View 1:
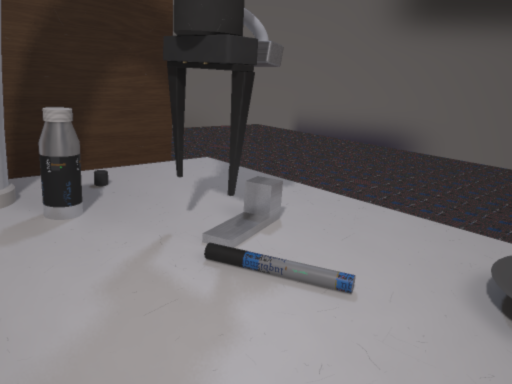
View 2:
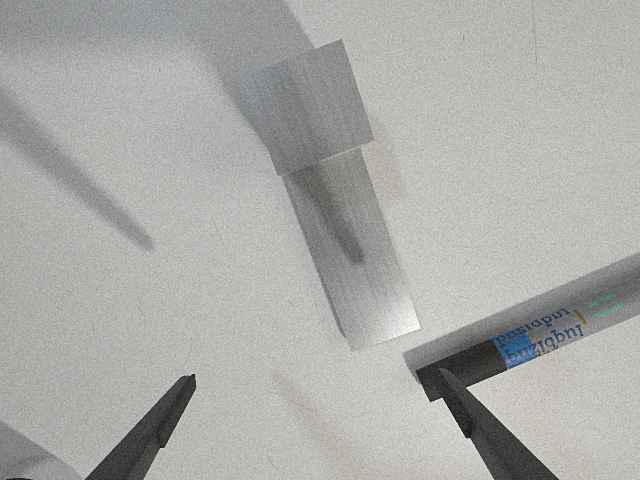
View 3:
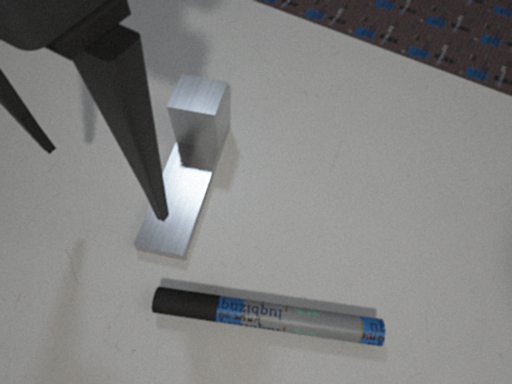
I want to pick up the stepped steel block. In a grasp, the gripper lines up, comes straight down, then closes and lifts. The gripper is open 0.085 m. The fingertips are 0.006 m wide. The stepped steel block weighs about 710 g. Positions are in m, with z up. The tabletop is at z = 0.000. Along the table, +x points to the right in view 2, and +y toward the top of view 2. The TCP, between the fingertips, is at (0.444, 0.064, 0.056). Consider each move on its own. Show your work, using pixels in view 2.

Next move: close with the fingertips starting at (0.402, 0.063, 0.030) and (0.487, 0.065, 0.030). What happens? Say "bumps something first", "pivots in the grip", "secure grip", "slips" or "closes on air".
Open fingertips: (214, 347) and (413, 342)
Their height above the table: 0.030 m
Way in: clear.
Between the pads: nothing. They close 0.020 m short of it.
Answer: closes on air

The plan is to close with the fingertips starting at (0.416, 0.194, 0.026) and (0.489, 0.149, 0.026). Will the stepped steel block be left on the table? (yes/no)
Open fingertips: (239, 15) and (424, 139)
Their height above the table: 0.026 m
Way in: clear.
The fingers overlap it by 0.024 m from their tips.
They meet a corner or a slope.
That's too steep for friction to hold.
Answer: yes

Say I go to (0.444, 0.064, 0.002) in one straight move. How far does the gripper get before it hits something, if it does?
Path of the gripper's tip: (315, 377) to (314, 320)
Height above the table: 0.056 m to 0.002 m
After 0.046 m, a finger hits the stepped steel block at (404, 319).
Answer: About 0.046 m
